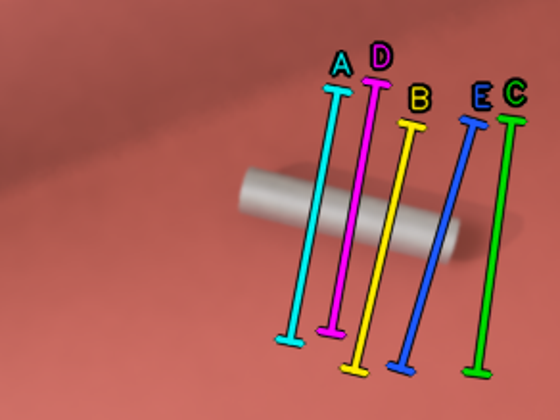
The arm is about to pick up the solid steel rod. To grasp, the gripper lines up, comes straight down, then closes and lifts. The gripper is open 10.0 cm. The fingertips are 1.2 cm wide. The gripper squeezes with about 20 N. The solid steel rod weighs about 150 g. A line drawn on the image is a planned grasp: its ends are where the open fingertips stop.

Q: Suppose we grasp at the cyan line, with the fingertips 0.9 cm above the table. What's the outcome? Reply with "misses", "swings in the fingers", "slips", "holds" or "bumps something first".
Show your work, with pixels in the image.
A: Open fingertips: [289, 341] and [337, 90]
Way in: clear.
The fingers overlap it by 0.9 cm from their tips.
Width at the pads: 1.7 cm
Once gripped, the pads press on it about 5° from head-on.
Weight: about 150 g
Center of mass: [348, 215], 1.3 cm horizontally from the middle of where it's gripped
The pads can hold that.
Answer: holds
